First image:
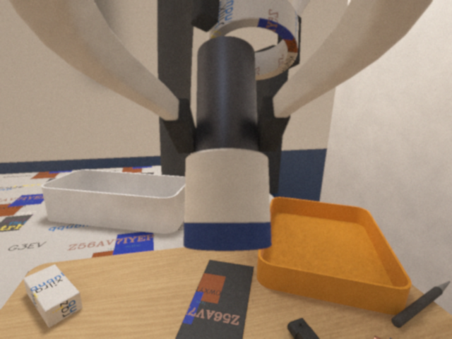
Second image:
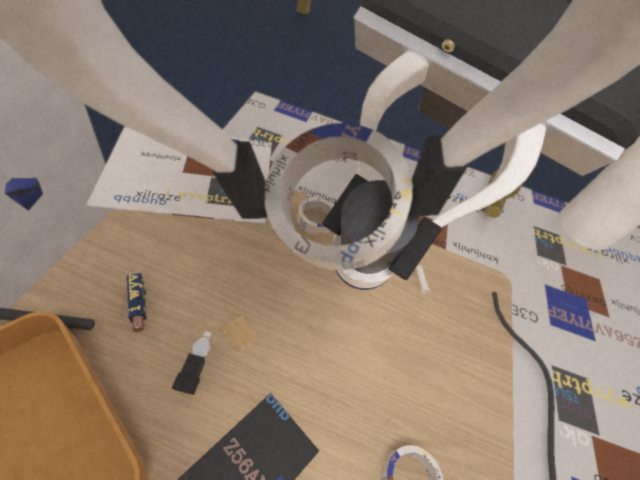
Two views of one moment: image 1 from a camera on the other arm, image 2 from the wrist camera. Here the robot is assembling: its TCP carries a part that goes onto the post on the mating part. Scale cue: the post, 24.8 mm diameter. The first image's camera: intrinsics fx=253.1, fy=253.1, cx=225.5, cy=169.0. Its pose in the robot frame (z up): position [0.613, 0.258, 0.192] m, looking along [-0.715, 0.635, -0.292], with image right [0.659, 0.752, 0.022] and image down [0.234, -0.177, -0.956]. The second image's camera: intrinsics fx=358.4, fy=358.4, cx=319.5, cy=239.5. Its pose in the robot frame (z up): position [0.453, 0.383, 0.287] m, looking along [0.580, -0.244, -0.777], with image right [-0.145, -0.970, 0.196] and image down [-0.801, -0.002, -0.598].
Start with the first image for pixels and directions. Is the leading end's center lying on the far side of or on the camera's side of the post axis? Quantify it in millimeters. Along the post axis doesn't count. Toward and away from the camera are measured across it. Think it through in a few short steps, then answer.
The first image: leading end at [251, 54], post at [226, 56]
The second image: leading end at [340, 205], post at [379, 216]
Let g be the gap along the axis, d the offset away from the first image's camera, and s the offset to the right in the first image
s ≈ 11.2 mm
In the first image it looks 0.6 mm out along the axis: 0.82 g - 0.57 d + 0.03 s = 0.6
In the second image it looks -1.0 mm out along the axis: 0.31 g - 0.91 d + 0.28 s = -1.0
Solving: g = 4.6 mm, d = 6.1 mm
Answer: far side, 6.1 mm

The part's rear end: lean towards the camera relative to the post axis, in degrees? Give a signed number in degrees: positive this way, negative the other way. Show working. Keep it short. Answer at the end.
Leading end at [251, 54]
10 mm back along its center line: [252, 36]
If it were straight, that would be at [250, 35]
The difference has a component of 0.7 px away from the camera
At about 1.53 px/mm, that's 0.7 / 1.53 = 0.5 mm
Its rear end leans asin(0.5 / 10) = 3° that way, so its leading end points towards the camera
Answer: -3

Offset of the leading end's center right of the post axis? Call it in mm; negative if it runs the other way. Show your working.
Leading end at [251, 54], post at [226, 56]
Gap along the axis ≈ 4.5 mm
Pushed straight on, it lands at [251, 63]
Its miss has a component of 25.3 px right
Scale that way ≈ 2.27 px/mm
Offset = 25.3 / 2.27 = 11.1 mm
Answer: 11.1
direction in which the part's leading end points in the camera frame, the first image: [-0.08, 0.97, -0.23]
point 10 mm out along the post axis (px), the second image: [383, 205]
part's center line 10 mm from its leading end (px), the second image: [337, 194]
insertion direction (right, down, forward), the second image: [0.05, 0.23, 0.97]
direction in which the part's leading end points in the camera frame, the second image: [0.15, 0.24, 0.96]
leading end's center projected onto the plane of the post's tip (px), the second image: [340, 210]
